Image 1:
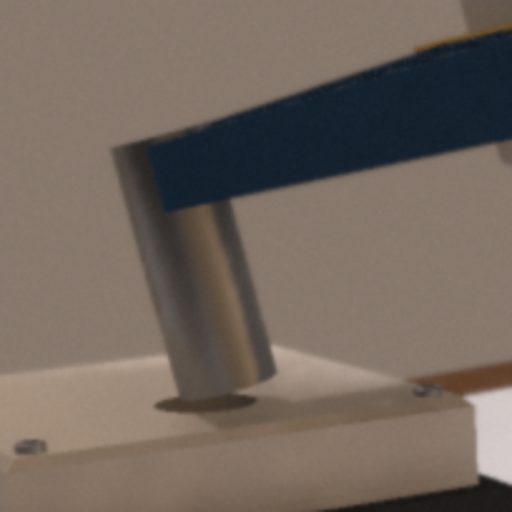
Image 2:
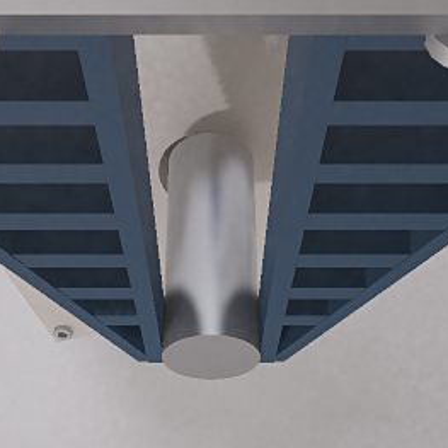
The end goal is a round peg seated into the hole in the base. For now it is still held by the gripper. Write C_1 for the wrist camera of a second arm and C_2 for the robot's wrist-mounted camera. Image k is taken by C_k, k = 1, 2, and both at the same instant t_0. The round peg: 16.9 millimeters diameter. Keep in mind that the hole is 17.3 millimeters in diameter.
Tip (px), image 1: (228, 384)
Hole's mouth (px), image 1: (205, 402)
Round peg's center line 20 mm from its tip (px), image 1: (196, 269)
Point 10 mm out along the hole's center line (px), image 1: (202, 343)
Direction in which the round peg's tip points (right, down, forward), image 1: [0.26, 0.96, 0.13]
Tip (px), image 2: (211, 165)
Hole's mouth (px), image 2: (200, 172)
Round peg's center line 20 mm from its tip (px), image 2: (211, 248)
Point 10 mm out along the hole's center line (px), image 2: (202, 203)
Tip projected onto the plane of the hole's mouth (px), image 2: (210, 156)
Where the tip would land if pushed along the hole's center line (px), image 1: (229, 403)

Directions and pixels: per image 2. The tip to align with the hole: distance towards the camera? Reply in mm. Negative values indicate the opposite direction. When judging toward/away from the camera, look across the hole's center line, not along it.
-4

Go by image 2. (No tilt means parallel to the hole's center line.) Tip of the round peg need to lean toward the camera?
No

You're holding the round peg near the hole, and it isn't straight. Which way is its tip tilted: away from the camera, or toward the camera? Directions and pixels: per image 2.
toward

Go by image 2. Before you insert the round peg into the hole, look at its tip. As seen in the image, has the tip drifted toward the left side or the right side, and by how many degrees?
The right side, 2.8 degrees

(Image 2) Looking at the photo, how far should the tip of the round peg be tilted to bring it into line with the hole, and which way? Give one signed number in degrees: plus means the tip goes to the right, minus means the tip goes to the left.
-2.8°

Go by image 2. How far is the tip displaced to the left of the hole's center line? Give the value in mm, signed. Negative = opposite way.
-2
